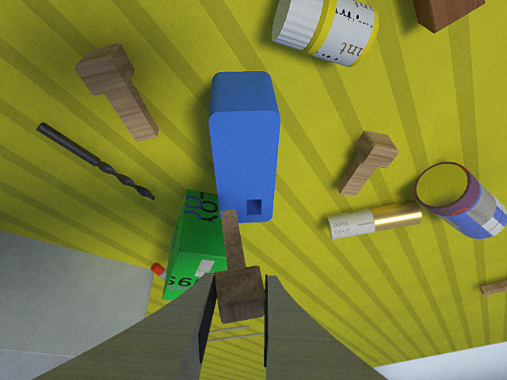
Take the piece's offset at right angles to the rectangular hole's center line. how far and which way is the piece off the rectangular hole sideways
12.9 mm left
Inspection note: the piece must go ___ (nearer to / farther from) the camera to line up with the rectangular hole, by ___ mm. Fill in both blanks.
Farther from, 15.7 mm
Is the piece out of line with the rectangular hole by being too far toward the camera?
Yes
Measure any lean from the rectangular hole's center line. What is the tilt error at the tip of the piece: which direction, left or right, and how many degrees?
Left, 6°
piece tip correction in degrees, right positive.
6
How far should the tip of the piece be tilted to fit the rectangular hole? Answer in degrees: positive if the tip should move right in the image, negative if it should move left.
+6°
